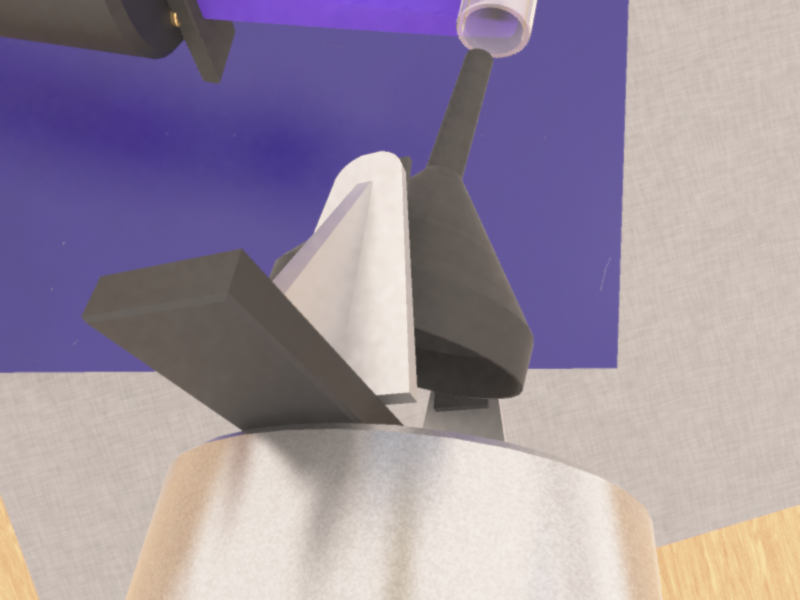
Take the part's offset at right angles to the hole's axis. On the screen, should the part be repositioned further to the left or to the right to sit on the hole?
It should be repositioned further to the right.
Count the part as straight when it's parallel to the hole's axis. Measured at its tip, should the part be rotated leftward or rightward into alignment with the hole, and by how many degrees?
Leftward, 4°
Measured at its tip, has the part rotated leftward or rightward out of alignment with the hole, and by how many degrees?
Rightward, 4°
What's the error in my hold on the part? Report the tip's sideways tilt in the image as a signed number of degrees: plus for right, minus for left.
4°
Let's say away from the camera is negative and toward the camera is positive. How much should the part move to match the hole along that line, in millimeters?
+1.1 mm
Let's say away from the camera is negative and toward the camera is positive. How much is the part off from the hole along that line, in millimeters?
-1.1 mm
